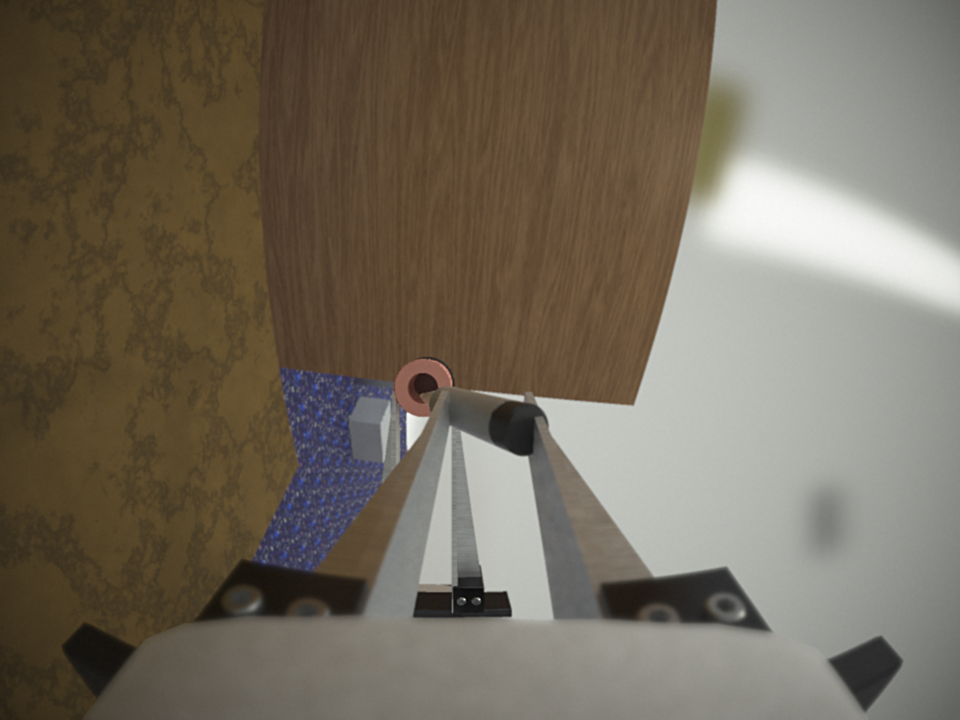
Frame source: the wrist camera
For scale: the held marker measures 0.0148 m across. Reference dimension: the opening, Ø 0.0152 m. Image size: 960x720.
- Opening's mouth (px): (422, 388)
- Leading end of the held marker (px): (421, 395)
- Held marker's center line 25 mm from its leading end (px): (438, 401)
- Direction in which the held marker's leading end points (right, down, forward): [-0.42, 0.00, 0.91]
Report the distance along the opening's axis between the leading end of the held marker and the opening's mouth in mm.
Unclear from nearly end-on: roughly 0 to 11 mm. A look from the side would help.
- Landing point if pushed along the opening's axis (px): (422, 394)
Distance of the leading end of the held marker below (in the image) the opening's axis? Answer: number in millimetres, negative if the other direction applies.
3
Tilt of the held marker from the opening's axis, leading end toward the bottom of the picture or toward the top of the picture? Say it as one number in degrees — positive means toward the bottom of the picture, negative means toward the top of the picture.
-1
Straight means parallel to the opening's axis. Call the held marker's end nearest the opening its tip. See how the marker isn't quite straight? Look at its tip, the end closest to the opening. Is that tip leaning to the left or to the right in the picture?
Left
